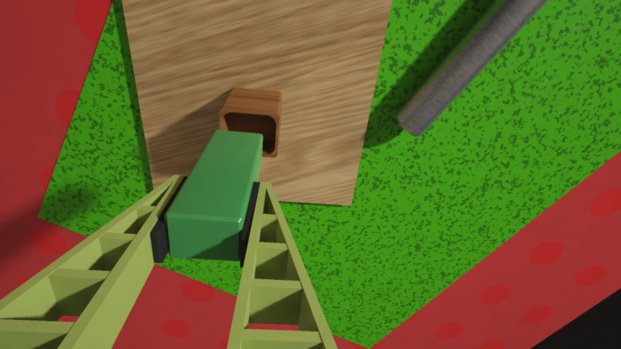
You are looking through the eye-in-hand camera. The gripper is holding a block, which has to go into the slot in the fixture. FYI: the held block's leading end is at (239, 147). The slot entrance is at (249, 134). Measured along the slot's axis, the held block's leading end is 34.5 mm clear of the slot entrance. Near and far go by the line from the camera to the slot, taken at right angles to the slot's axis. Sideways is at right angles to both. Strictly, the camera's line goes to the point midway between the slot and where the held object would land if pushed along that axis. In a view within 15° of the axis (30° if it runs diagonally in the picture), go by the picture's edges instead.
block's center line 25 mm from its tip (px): (228, 176)
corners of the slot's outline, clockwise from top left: (221, 111), (276, 116), (274, 155), (223, 151)
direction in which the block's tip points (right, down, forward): [-0.04, -0.47, 0.88]

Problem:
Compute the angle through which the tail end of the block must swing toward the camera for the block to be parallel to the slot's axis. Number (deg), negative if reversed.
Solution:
-3.1

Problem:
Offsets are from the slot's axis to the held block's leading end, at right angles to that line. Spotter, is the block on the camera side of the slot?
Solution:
Yes

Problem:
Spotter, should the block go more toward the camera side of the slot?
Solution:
No
